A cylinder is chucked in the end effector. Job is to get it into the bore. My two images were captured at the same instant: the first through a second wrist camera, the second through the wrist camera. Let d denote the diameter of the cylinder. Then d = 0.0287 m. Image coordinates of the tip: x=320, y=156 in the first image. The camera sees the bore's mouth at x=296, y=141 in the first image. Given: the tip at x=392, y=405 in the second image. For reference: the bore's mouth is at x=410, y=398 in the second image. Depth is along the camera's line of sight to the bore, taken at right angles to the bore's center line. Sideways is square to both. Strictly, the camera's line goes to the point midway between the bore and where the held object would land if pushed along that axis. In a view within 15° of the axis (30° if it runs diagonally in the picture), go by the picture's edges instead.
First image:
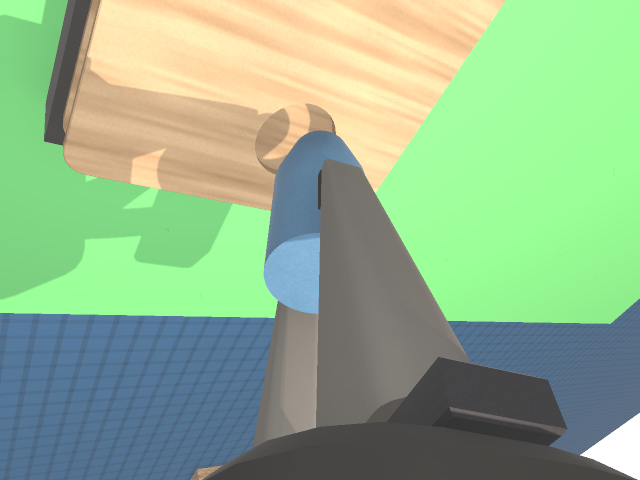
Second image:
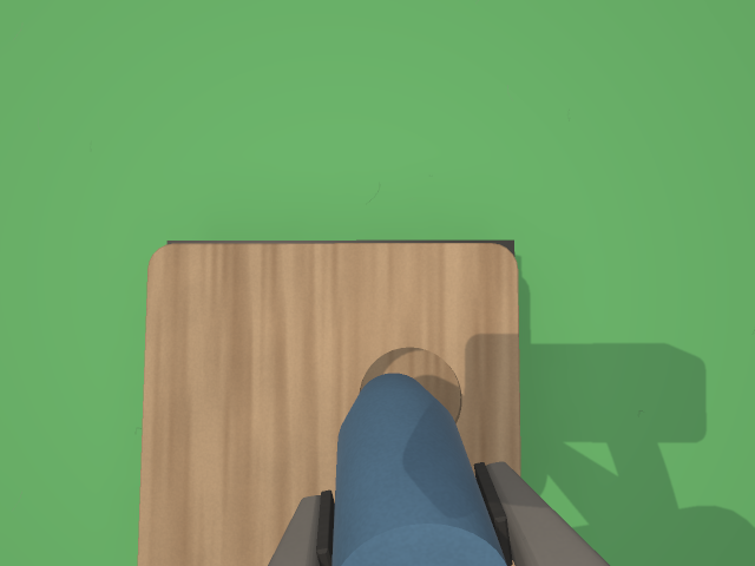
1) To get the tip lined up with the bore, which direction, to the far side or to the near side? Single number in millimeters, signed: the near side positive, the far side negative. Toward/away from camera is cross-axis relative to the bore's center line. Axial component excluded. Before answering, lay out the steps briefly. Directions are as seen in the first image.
Tip at x=320, y=156, bore at x=296, y=141
Gap along the axis ≈ 16.4 mm
Pushed straight in, it lands at x=305, y=130
Its miss has a component of 5.1 px to the near side
Scale that way ≈ 2.22 px/mm
Offset = 5.1 / 2.22 = 2.3 mm
Final answer: -2.3

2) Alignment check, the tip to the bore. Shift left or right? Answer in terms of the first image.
left

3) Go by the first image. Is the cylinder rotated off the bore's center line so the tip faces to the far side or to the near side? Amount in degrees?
far side, 13°

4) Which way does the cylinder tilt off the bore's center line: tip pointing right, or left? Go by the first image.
right
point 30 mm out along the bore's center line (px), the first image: x=324, y=192
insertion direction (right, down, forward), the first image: [-0.34, -0.68, 0.66]
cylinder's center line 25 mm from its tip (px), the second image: x=401, y=464
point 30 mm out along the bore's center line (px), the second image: x=413, y=421
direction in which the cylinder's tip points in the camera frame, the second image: [-0.03, -0.28, 0.96]
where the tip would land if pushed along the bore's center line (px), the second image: x=392, y=395

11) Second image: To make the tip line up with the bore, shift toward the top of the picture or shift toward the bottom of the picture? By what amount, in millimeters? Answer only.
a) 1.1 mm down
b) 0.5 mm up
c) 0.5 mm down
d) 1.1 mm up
a

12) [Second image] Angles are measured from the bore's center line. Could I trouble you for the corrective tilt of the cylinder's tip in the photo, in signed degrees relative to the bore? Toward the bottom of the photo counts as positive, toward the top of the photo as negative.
+20°

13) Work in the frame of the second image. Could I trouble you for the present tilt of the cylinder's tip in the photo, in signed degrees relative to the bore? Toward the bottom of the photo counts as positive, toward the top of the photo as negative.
-20°

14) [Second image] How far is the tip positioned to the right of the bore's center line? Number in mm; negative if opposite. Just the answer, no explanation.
-5.2

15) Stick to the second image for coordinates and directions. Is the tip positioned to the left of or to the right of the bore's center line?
left
